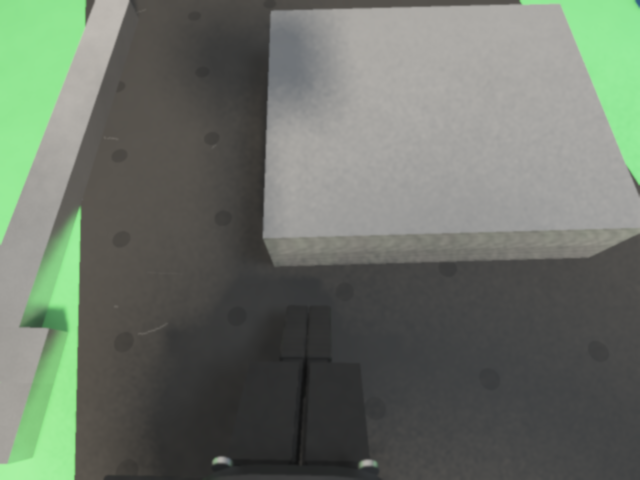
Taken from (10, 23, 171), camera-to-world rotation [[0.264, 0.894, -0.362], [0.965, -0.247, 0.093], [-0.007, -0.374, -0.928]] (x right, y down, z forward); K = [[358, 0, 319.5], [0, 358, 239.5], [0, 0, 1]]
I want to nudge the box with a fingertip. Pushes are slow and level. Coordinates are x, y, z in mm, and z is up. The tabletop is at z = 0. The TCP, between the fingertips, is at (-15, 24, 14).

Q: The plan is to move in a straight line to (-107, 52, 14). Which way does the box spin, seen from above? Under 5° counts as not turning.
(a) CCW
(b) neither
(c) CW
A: c

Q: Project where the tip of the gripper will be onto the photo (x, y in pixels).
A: (316, 141)

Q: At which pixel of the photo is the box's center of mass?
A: (423, 129)

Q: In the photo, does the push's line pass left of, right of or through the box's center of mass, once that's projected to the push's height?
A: Left of it

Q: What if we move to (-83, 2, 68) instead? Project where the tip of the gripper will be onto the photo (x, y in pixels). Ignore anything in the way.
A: (194, 129)
